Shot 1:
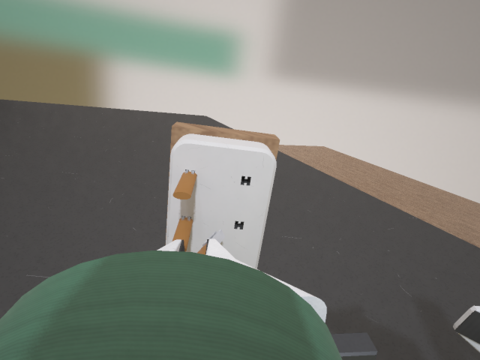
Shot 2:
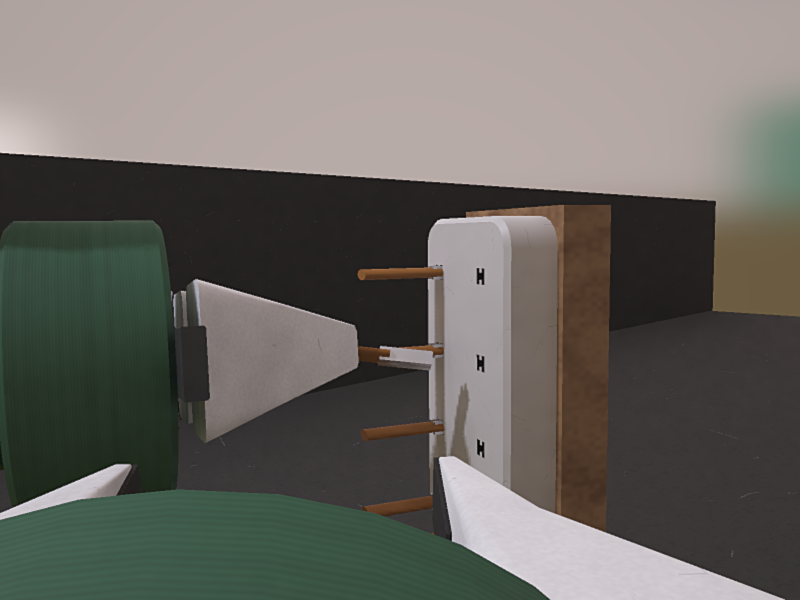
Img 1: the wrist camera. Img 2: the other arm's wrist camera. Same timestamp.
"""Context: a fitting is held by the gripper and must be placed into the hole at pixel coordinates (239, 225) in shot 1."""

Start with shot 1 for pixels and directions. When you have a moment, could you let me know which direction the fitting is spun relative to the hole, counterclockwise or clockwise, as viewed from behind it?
Counterclockwise
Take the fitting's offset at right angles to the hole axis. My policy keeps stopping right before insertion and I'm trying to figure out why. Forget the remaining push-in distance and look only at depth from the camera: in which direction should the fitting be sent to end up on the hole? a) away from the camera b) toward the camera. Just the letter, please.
a
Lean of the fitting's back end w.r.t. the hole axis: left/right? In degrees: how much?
left, 17°
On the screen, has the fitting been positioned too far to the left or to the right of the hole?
It has been positioned too far to the left.
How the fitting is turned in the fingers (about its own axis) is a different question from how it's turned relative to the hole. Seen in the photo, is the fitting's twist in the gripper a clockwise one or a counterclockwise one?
It's a counterclockwise twist.
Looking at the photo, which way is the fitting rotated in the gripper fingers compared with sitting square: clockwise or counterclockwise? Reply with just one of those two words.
counterclockwise
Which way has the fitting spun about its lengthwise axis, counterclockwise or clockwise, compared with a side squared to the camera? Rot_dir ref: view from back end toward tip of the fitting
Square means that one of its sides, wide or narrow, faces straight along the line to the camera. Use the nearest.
clockwise
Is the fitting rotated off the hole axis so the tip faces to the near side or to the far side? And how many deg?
far side, 10°
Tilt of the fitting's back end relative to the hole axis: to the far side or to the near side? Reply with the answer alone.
near side
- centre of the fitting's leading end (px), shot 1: (219, 234)
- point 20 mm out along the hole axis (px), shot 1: (241, 245)
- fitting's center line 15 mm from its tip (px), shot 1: (209, 246)
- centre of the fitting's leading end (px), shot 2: (431, 360)
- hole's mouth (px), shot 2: (480, 363)
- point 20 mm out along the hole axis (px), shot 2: (419, 368)
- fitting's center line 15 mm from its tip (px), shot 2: (383, 356)
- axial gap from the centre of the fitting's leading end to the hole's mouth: 11.5 mm
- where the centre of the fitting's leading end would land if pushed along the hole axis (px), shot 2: (464, 358)
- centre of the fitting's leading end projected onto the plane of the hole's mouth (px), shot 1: (220, 223)
